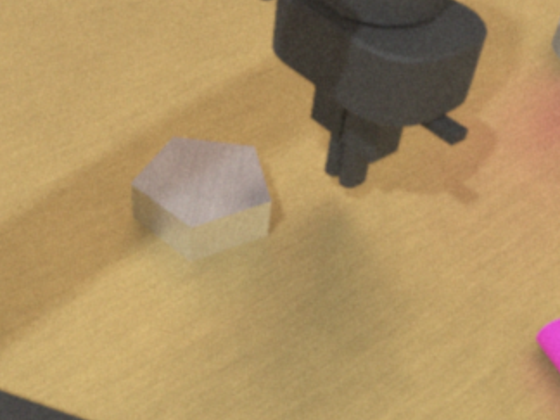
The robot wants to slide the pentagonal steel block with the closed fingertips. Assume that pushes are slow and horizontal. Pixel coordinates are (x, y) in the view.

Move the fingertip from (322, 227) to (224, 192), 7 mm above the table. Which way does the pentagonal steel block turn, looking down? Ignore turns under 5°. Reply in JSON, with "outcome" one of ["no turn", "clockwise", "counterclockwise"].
{"outcome": "counterclockwise"}
